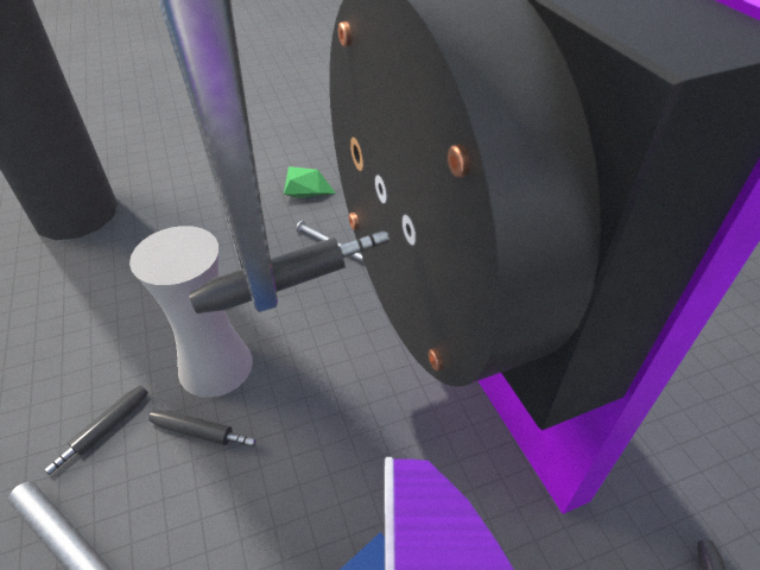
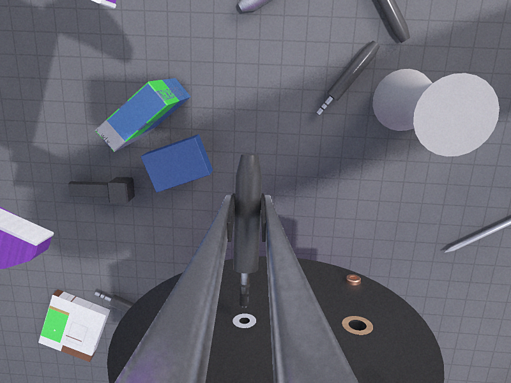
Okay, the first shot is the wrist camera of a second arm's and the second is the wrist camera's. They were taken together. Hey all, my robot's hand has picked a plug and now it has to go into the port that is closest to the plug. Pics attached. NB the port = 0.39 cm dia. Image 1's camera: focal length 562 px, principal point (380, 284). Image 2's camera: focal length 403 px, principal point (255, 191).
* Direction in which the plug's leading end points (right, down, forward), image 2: [-0.04, 0.98, 0.19]
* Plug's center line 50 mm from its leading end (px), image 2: (249, 166)
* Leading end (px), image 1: (388, 235)

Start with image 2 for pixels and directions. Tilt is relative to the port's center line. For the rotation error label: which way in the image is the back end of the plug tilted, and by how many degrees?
Right, 2.5°

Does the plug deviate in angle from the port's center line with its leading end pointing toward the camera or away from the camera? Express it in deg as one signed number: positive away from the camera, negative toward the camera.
-6.5

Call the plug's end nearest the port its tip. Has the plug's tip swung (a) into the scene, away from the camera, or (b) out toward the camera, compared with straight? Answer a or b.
b
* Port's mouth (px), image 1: (408, 230)
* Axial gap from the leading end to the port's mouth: 6 mm
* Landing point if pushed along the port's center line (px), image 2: (244, 320)
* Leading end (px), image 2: (244, 305)
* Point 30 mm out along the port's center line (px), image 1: (303, 259)
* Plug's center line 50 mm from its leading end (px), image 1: (208, 298)
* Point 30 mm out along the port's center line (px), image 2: (243, 244)
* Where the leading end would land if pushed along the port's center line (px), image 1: (408, 229)
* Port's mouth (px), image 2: (244, 320)

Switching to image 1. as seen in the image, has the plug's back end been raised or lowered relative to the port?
it's been lowered.

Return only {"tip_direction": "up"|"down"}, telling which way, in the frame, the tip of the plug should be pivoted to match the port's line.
{"tip_direction": "down"}

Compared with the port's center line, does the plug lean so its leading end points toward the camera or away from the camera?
Toward

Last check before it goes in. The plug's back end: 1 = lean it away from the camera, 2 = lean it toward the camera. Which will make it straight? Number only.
2
